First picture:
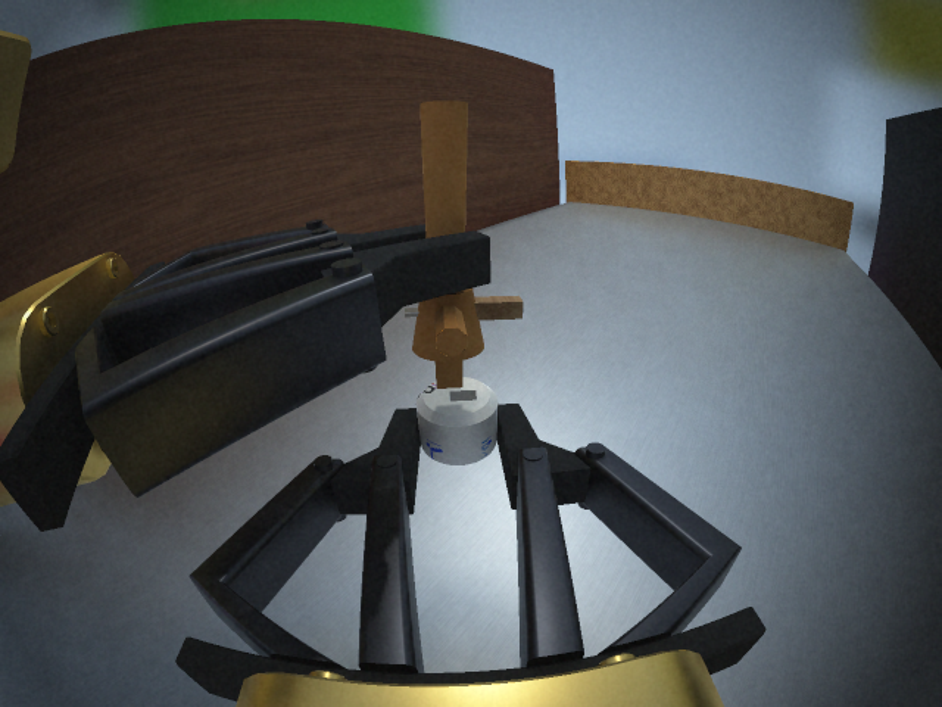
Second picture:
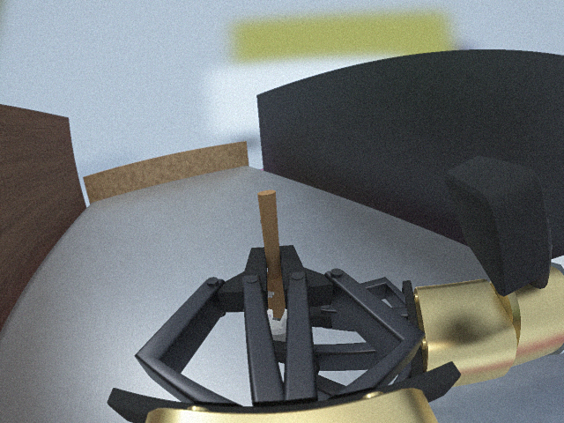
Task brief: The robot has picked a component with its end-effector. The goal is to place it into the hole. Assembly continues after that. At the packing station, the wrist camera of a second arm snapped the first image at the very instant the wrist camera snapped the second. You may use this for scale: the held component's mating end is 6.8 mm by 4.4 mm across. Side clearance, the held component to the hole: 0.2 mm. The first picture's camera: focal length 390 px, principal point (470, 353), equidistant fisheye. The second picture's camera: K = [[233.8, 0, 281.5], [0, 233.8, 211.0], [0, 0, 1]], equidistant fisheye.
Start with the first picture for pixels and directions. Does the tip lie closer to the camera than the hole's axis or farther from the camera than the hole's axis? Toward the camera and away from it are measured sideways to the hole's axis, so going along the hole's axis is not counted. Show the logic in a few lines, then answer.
The first picture: tip at (449, 383), hole at (463, 395)
The second picture: tip at (279, 314), hole at (278, 316)
Let g be the gap along the axis, d the offset away from the first picture's camera, and s the offset to the right in the first picture
s ≈ -3.5 mm
In the first picture it looks 3.1 mm out along the axis: 0.82 g + 0.57 d + 0.01 s = 3.1
In the second picture it looks 0.7 mm across the axis (right is positive): -0.91 d + 0.42 s = 0.7
Solving: g = 5.5 mm, d = -2.4 mm
=> Closer

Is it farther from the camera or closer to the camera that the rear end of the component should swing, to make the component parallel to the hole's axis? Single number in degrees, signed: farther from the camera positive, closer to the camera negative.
-1

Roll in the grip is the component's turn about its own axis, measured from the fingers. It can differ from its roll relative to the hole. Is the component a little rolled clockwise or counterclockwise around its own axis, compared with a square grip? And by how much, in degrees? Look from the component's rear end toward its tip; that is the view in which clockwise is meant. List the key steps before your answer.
Across its tip, its midline runs from (436, 384) to (462, 383)
Square in the fingers, that would run from (437, 387) to (461, 380)
So it's rolled about 22° clockwise
=> Clockwise, 22°

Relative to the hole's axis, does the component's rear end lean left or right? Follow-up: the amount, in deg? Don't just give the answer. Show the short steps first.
Tip at (449, 383)
50 mm back along its center line: (444, 182)
If it were straight, that would be at (440, 183)
The difference has a component of 4.6 px right
At about 4.71 px/mm, that's 4.6 / 4.71 = 1.0 mm
Its rear end leans asin(1.0 / 50) = 1° that way, so its tip points left
=> Right, 1°
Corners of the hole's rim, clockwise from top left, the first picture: (449, 391), (475, 389), (476, 400), (449, 401)
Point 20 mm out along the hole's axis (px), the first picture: (460, 328)
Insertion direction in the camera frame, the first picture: [0.02, 0.87, 0.48]
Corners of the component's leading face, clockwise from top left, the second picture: (277, 309), (284, 310), (281, 318), (273, 317)
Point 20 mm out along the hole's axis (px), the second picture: (275, 289)
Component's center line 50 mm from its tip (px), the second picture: (270, 230)
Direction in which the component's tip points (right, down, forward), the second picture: [0.08, 0.96, 0.28]
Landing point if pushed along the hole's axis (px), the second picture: (279, 321)
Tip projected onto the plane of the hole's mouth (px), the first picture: (450, 401)

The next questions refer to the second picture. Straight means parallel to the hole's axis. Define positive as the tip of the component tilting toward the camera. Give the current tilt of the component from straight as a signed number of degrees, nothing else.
2
